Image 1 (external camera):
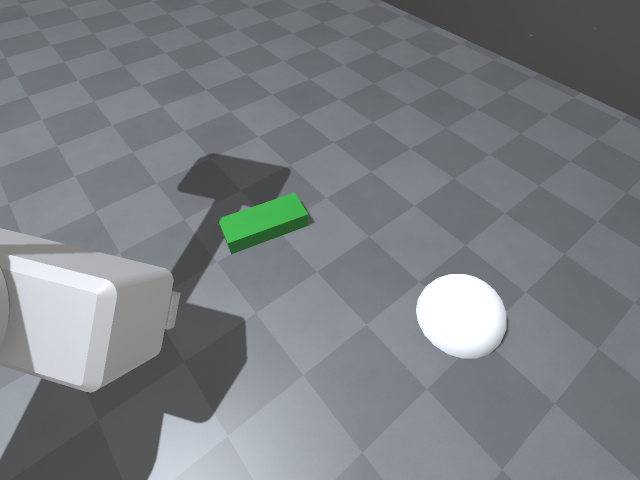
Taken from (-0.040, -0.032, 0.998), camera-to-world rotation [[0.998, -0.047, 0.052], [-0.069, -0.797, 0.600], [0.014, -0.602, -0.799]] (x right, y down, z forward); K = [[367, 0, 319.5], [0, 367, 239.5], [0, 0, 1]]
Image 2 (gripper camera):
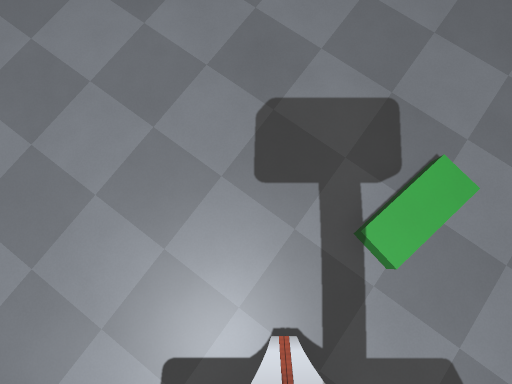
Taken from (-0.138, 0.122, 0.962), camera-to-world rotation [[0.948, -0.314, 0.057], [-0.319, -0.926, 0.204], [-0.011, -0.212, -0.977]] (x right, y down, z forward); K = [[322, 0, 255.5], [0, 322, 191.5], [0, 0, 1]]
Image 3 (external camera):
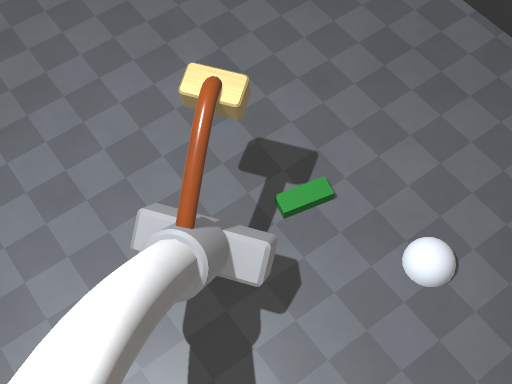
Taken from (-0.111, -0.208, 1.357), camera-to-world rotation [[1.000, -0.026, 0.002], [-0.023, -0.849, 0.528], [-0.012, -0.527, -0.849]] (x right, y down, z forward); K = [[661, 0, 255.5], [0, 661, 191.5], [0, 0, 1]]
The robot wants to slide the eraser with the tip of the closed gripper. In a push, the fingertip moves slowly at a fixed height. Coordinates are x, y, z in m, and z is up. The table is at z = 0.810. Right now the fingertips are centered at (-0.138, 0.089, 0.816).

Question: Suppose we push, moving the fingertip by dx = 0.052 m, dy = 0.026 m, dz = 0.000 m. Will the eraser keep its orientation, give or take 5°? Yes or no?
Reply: Yes

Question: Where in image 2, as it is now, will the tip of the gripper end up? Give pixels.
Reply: (374, 240)

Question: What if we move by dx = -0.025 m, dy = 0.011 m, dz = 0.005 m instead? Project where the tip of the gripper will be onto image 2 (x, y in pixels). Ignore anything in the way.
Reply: (216, 334)

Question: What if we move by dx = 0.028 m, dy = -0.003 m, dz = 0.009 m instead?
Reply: (354, 326)
